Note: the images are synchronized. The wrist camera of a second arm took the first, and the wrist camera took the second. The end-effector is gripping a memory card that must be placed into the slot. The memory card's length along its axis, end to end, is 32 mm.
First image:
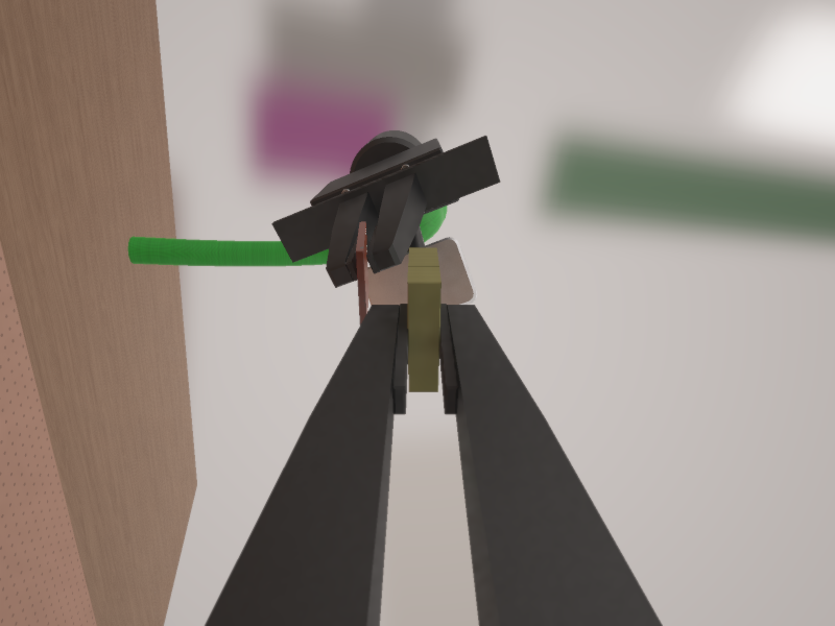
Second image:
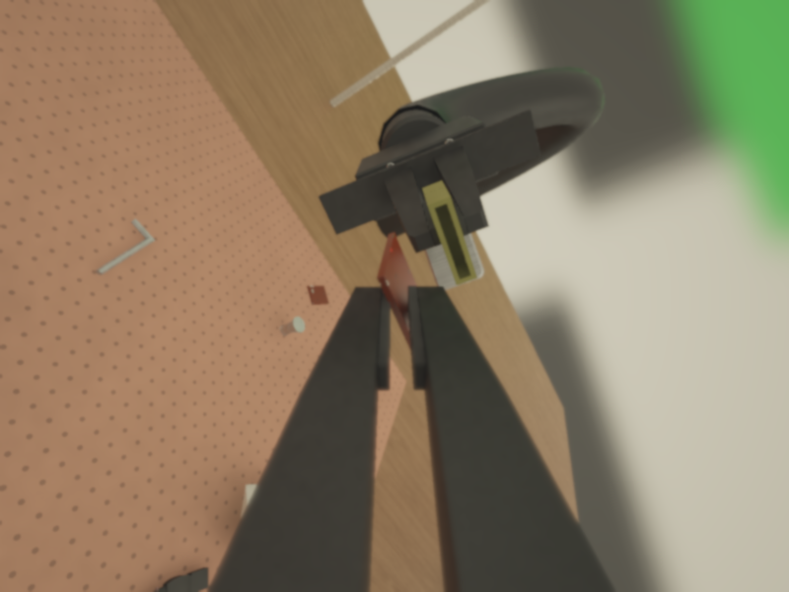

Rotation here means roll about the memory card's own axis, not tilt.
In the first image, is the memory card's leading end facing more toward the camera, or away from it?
Toward

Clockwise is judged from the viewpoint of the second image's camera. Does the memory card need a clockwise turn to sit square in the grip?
Yes

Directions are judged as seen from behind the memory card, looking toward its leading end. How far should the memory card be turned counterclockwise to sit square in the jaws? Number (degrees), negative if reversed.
-22
